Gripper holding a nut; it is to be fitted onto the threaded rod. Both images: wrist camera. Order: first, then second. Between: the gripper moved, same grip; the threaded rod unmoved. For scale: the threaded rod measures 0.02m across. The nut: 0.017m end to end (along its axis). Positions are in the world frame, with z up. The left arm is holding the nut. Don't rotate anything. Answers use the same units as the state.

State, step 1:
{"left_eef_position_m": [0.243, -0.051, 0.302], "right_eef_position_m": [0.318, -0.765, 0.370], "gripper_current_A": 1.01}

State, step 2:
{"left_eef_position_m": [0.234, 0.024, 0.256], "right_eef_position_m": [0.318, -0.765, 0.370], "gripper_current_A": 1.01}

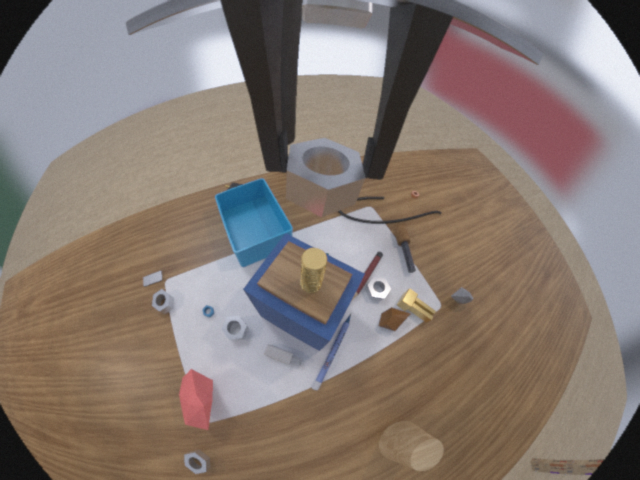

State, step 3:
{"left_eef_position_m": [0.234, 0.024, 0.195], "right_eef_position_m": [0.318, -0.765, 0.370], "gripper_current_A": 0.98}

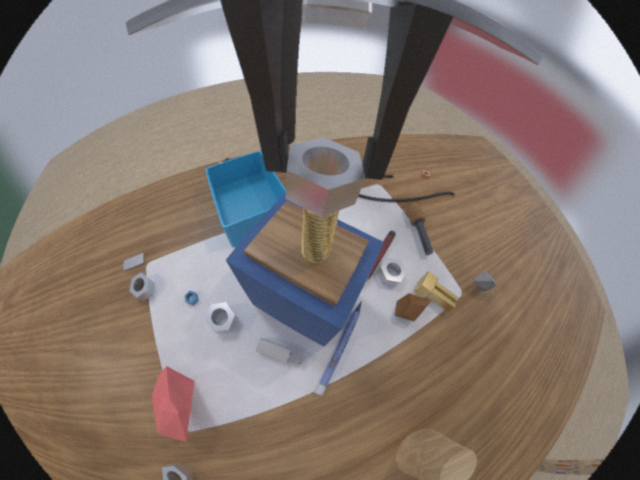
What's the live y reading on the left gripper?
0.024
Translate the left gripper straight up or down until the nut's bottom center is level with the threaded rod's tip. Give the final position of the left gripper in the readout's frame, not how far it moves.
[0.234, 0.024, 0.184]
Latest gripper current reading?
0.98 A
